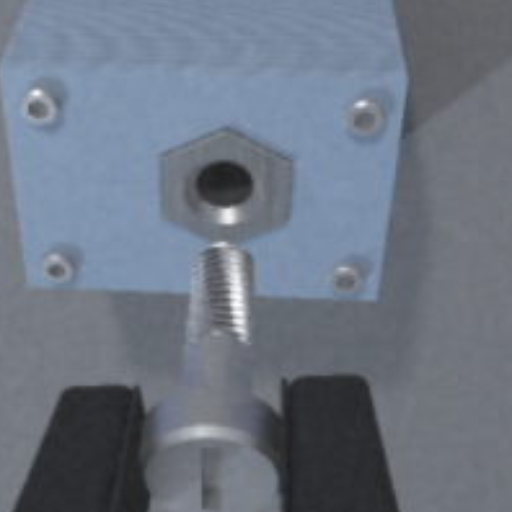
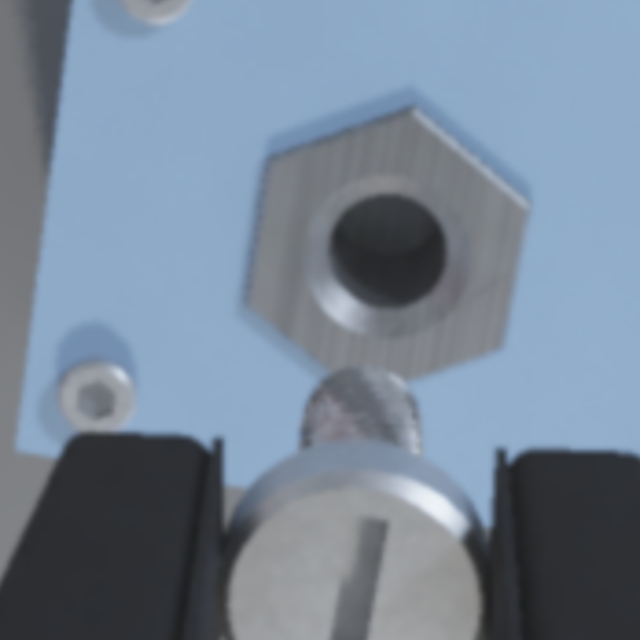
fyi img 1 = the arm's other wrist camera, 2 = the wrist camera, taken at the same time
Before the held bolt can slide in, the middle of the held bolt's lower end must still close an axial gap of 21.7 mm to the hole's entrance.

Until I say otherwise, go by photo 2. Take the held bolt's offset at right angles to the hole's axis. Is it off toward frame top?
No

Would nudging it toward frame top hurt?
No
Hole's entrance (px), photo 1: (224, 192)
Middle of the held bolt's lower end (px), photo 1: (224, 263)
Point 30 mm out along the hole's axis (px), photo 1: (214, 343)
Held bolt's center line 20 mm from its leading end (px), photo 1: (217, 385)
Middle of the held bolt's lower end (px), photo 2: (361, 420)
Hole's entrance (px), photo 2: (387, 257)
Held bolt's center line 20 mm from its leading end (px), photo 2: (357, 525)
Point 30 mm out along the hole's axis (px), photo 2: (387, 375)
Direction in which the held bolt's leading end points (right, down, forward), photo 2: [-0.06, -0.37, 0.93]
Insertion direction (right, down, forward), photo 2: [-0.06, -0.36, 0.93]
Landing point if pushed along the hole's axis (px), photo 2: (364, 331)
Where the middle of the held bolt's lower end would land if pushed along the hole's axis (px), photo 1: (230, 161)
